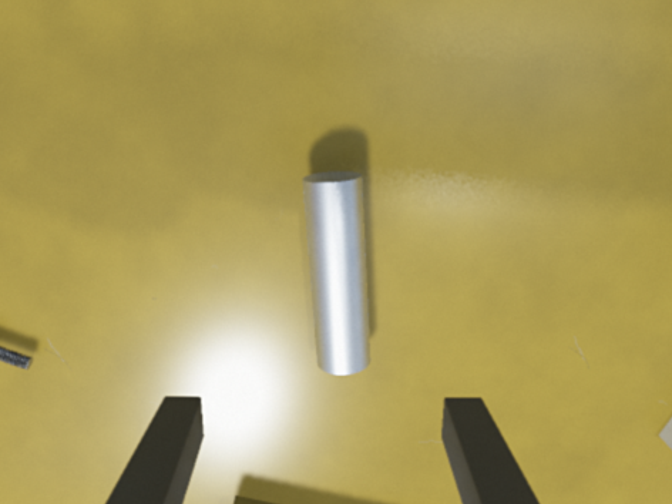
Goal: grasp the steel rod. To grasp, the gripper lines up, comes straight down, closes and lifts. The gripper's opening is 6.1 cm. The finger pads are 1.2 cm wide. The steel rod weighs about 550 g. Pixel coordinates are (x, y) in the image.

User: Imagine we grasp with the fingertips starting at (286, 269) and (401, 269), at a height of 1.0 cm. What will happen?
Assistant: It's held firmly, and lifts cleanly.
